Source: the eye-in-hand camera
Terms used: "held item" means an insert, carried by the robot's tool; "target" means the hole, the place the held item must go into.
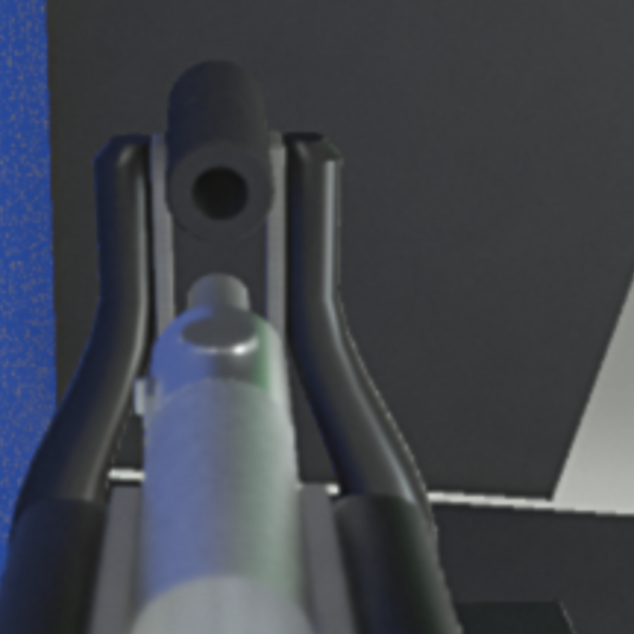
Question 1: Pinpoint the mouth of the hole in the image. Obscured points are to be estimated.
(219, 193)
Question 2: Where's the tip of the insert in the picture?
(218, 300)
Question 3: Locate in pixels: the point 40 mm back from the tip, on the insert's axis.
(221, 570)
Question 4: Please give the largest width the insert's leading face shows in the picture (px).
61 px
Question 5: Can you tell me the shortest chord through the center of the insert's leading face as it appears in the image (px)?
55 px
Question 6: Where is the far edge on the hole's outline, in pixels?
(220, 220)
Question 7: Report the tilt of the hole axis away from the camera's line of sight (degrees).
23°
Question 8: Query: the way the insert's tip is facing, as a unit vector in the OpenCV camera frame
[-0.01, -0.48, 0.88]
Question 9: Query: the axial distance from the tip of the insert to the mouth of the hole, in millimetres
16.2 mm
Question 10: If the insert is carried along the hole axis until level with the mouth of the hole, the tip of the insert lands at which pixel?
(215, 225)
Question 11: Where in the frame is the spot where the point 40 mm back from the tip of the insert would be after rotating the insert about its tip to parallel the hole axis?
(227, 593)
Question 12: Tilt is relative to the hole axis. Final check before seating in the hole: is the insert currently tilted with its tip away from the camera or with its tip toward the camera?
It is tilted with its tip 3° away from the camera.
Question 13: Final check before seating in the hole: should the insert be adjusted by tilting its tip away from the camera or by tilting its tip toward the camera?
It should be adjusted by tilting its tip 3° toward the camera.
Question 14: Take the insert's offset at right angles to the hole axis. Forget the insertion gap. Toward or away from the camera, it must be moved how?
Toward the camera
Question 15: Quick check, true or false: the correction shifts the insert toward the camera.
True
